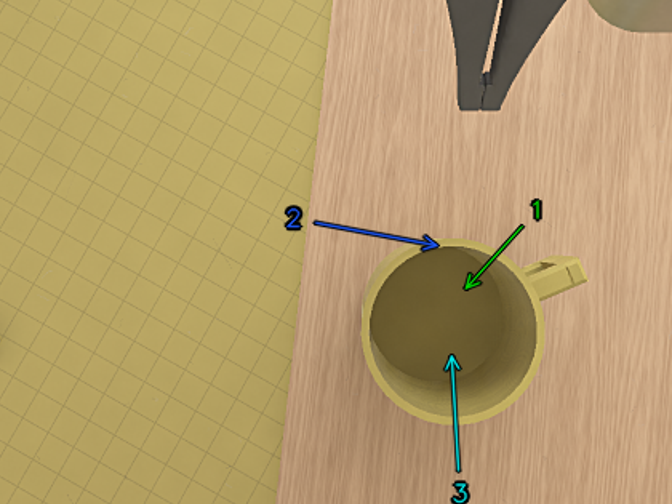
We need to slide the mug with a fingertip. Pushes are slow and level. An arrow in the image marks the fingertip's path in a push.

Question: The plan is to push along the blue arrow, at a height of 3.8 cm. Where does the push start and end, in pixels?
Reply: From (315, 222) to (436, 245)

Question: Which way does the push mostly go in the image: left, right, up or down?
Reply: right

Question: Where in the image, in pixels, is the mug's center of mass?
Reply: (451, 313)

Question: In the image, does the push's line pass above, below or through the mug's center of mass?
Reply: Above it

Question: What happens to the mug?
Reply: It slides, and turns clockwise by about 15° (seen from above).
